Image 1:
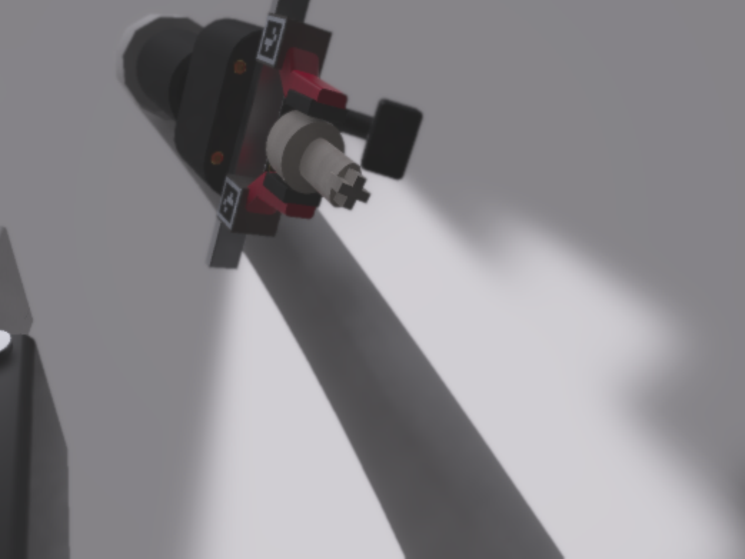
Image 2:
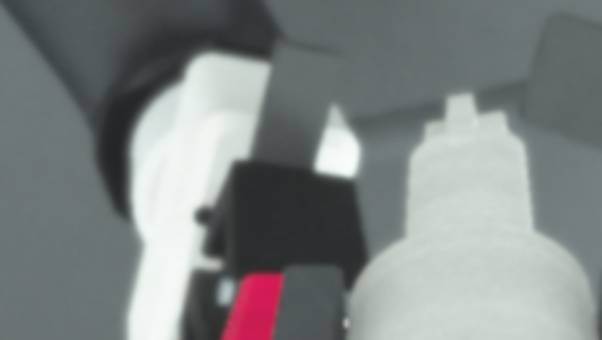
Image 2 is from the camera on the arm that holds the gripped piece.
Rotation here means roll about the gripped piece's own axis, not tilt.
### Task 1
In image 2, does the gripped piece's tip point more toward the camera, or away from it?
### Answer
away

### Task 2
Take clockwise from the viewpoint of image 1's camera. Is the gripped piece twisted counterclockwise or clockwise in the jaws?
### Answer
clockwise
